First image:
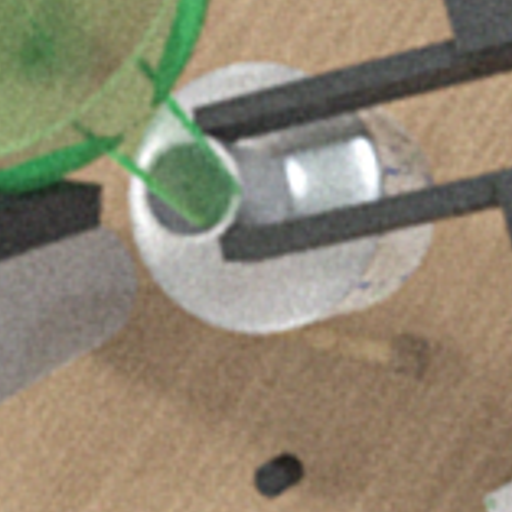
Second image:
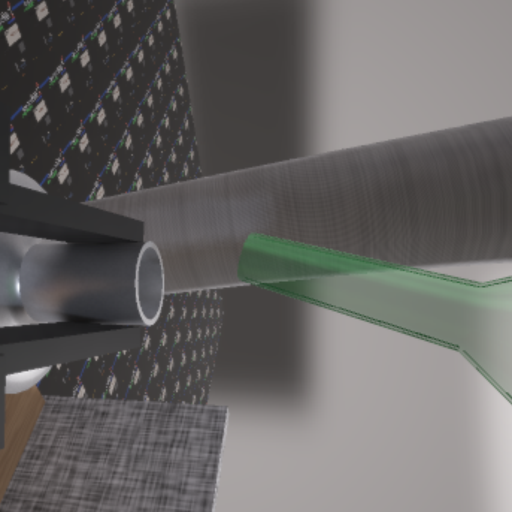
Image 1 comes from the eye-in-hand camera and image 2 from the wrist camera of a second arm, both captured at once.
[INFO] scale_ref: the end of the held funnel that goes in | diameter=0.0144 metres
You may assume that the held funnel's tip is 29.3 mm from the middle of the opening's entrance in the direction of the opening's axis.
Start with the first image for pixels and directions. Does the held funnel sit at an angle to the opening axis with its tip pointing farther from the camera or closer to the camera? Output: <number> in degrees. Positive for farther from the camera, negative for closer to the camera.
0.8
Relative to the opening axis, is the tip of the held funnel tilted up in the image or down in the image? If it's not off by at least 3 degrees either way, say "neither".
Down
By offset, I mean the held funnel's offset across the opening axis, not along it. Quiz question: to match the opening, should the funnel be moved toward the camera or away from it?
Away from it
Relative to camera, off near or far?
Near
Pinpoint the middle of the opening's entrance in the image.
(188, 189)
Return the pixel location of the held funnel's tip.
(210, 197)
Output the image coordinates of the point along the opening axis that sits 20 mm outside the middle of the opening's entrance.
(150, 186)
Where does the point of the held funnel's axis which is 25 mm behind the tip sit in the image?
(164, 149)
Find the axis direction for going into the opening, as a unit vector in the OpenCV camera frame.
[0.38, 0.14, 0.91]
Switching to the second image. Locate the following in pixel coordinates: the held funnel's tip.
(247, 256)
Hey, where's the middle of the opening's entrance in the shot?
(150, 283)
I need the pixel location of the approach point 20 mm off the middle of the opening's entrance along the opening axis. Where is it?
(221, 283)
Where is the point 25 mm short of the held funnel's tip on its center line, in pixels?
(355, 286)
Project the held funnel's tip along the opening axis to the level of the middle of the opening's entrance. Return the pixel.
(130, 258)
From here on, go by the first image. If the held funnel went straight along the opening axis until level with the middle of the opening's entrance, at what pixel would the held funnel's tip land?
(261, 200)
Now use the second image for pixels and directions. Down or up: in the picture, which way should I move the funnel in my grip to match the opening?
down
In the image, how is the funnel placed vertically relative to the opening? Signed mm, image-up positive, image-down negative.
+7 mm
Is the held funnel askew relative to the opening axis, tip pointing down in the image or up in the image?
Up
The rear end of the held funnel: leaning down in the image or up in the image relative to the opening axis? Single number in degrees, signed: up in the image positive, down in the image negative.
-15.4
